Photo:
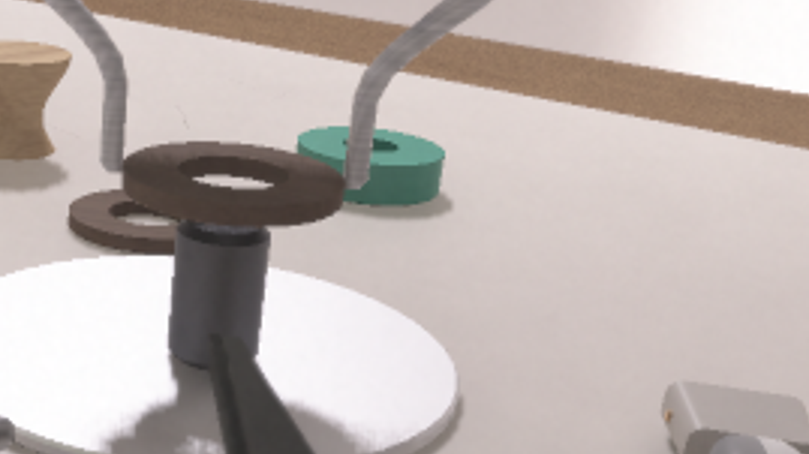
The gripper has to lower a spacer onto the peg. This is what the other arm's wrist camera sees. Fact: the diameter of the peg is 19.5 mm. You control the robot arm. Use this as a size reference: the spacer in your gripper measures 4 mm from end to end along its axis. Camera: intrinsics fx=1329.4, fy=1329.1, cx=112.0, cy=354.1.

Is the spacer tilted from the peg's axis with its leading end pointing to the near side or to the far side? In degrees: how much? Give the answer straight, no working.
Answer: 0 deg
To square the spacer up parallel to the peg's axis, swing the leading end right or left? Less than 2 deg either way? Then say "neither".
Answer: neither
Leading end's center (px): x=231, y=192
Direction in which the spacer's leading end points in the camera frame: [-0.06, 0.91, 0.41]
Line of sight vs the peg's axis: 72 deg
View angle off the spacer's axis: 73 deg
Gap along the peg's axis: 6 mm
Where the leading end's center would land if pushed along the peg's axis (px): x=228, y=222
